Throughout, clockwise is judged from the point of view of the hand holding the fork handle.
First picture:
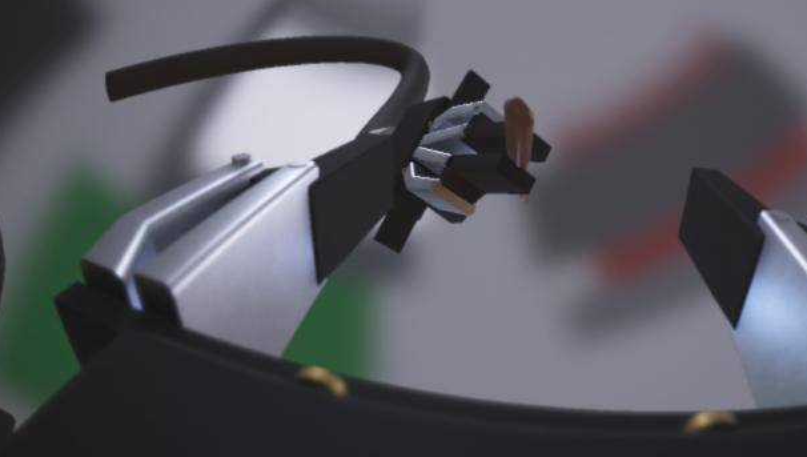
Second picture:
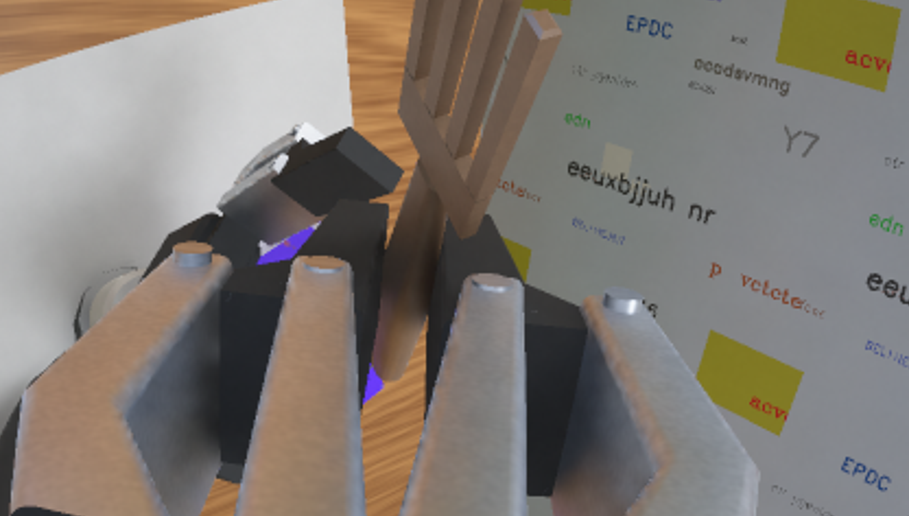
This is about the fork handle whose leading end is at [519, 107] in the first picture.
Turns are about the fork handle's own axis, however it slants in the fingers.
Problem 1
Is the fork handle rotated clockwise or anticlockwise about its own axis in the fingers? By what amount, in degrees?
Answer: Anticlockwise, 29°

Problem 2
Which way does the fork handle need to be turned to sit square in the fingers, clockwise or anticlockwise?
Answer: Clockwise
